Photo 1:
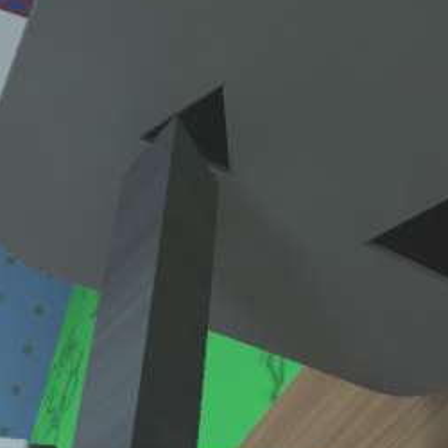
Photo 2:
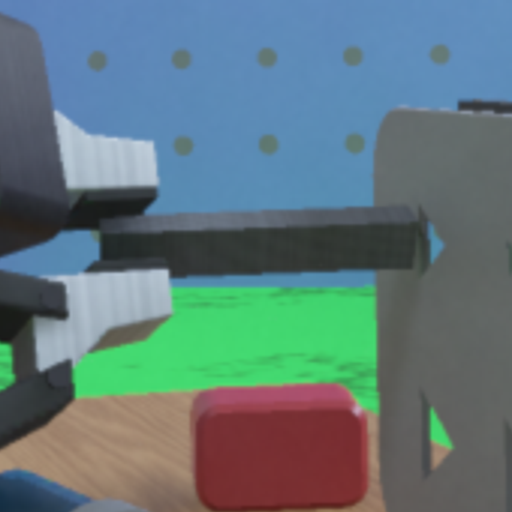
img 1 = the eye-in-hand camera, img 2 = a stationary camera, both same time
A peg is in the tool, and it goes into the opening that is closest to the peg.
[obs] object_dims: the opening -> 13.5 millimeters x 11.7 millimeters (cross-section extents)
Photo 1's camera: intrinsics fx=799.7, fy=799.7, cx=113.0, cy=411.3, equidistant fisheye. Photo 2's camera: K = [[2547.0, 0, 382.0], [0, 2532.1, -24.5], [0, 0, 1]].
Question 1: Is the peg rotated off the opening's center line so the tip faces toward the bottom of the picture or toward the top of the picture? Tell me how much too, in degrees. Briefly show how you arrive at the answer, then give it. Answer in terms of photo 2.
Tip at (413, 231)
50 mm back along its center line: (159, 241)
If it were straight, that would be at (169, 244)
The difference has a component of 4.2 px toward the top of the picture
At about 5.19 px/mm, that's 4.2 / 5.19 = 0.8 mm
Its tail end leans asin(0.8 / 50) = 1° that way, so its tip points toward the bottom of the picture
Answer: Down, 1°
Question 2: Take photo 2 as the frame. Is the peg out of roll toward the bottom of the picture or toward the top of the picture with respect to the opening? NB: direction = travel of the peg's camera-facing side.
Up
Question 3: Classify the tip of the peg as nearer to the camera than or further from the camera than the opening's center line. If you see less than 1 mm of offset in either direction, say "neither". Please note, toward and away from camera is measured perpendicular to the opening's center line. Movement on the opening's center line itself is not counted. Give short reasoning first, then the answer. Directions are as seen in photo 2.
Photo 2: tip at (413, 231), opening at (427, 242)
Photo 1: tip at (173, 159), opening at (197, 135)
Let g be the gap along the axis, d the offset away from photo 2's camera, and s the offset downward in photo 2
s ≈ -2.2 mm
In photo 2 it looks 2.7 mm out along the axis: 0.93 g + 0.37 d = 2.7
In photo 1 it looks 3.0 mm out along the axis: 0.44 g + 0.83 d + 0.34 s = 3.0
Solving: g = 1.4 mm, d = 3.8 mm
Answer: Further
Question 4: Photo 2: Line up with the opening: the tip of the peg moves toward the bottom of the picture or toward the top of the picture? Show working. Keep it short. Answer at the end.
Tip at (413, 231), opening at (427, 242)
Gap along the axis ≈ 1.4 mm
Pushed straight in, it lands at (419, 231)
Its miss has a component of 11.3 px toward the top of the picture
Scale that way ≈ 5.08 px/mm
Offset = 11.3 / 5.08 = 2.2 mm
Answer: Down
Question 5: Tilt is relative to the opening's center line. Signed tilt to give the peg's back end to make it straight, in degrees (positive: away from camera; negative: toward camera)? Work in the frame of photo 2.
-12°
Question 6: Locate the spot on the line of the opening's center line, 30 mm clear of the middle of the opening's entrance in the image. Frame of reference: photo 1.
(205, 263)
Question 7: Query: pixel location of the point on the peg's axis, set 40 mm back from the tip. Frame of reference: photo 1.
(138, 409)
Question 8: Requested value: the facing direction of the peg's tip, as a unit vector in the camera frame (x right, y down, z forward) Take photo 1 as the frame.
[0.13, -0.84, 0.53]
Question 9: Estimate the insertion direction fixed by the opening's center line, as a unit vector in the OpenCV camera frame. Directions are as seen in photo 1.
[0.06, -0.72, 0.69]
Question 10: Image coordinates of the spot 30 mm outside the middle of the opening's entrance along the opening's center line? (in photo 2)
(282, 250)
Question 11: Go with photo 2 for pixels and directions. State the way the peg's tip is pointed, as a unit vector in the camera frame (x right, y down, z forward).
[0.99, -0.02, 0.14]
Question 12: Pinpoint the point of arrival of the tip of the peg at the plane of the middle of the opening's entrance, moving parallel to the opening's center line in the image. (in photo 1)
(173, 154)
